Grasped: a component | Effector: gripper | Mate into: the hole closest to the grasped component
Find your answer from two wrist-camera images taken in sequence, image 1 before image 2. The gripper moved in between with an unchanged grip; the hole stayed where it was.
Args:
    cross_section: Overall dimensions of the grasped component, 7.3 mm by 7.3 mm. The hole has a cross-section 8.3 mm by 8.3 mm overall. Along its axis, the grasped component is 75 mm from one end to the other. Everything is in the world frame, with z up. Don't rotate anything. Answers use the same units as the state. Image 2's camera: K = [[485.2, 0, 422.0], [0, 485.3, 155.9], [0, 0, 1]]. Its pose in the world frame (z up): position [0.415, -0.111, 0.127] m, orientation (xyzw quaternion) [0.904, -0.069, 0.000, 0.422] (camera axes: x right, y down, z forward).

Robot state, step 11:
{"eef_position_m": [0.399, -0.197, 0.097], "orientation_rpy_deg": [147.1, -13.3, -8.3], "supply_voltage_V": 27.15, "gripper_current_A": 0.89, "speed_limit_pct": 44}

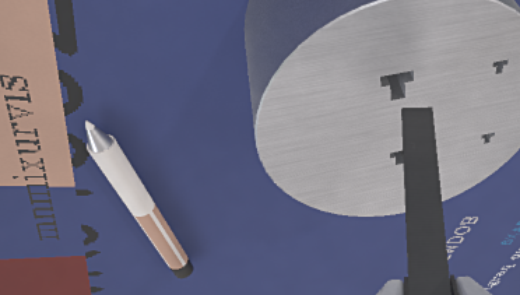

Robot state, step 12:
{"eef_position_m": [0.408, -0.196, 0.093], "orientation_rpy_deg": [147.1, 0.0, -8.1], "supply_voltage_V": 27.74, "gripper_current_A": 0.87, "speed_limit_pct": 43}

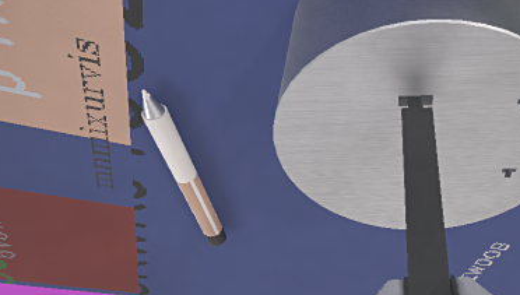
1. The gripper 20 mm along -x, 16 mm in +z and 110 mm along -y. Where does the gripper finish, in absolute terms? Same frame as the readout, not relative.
[0.388, -0.306, 0.109]

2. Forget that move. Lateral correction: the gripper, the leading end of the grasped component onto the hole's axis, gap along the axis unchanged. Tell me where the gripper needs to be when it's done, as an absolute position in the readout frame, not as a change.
[0.408, -0.196, 0.093]

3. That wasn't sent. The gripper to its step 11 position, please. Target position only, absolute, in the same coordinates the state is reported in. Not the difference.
[0.399, -0.197, 0.097]
